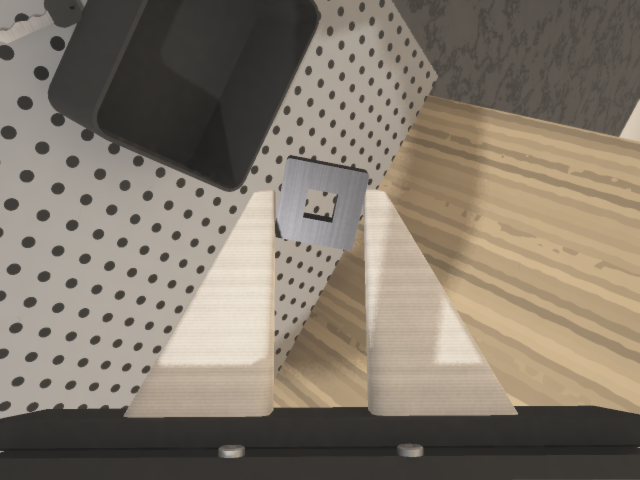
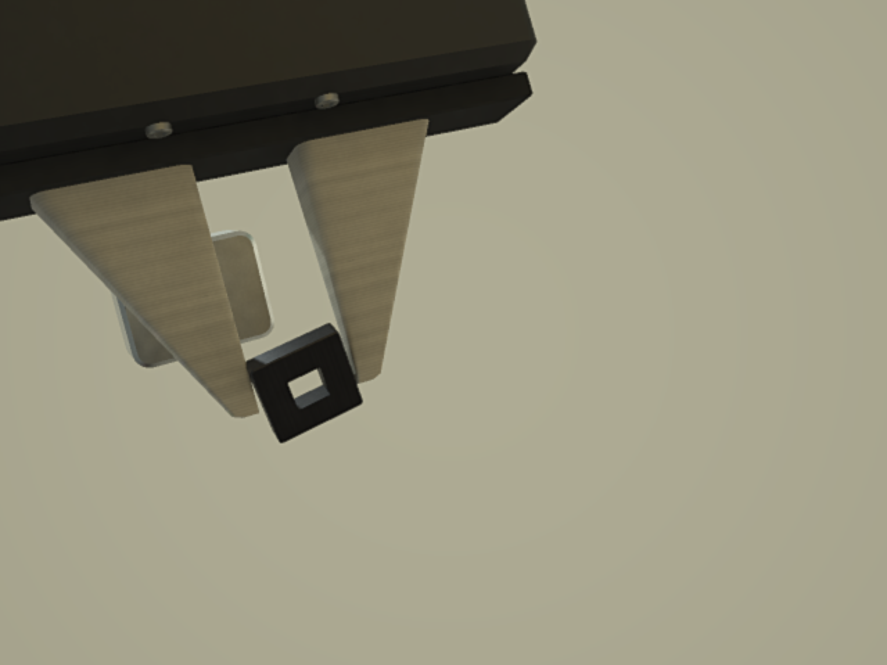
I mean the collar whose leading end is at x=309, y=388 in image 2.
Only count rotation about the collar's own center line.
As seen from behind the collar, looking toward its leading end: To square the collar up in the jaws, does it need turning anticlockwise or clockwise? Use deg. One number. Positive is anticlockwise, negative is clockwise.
11
